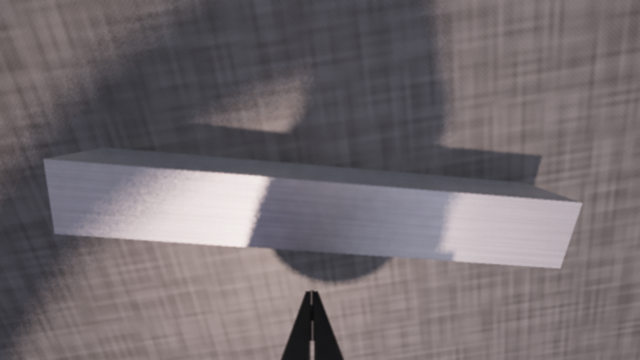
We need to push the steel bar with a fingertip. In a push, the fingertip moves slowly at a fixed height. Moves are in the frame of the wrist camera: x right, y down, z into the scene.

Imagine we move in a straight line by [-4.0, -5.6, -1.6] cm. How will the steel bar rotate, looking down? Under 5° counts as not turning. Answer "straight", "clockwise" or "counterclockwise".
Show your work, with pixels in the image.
The push goes from [311, 296] to [218, 182].
In the image, it goes mostly up.
The center of mass is at [321, 204].
The push's line passes left of the center of mass.
Pushing up, left of the center of mass, turns it clockwise.
Answer: clockwise
